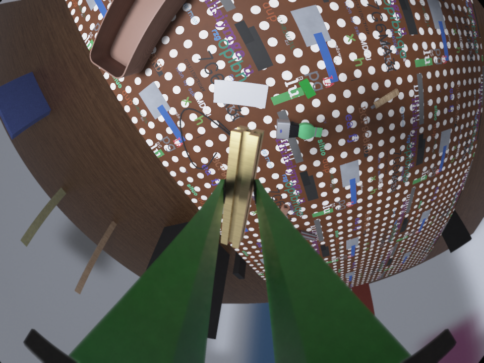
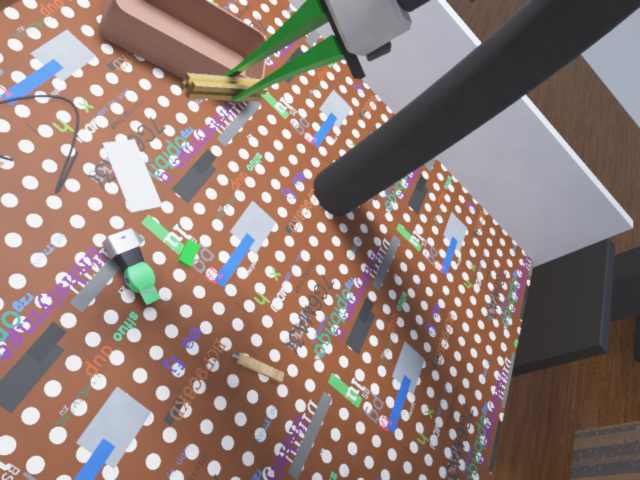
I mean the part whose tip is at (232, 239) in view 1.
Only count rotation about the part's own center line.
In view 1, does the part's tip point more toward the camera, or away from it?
away

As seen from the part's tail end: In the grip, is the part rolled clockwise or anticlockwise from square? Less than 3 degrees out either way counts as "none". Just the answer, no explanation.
clockwise

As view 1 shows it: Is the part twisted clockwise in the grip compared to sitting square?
yes

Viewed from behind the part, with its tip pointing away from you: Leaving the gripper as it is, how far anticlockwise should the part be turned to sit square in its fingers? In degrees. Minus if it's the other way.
+19
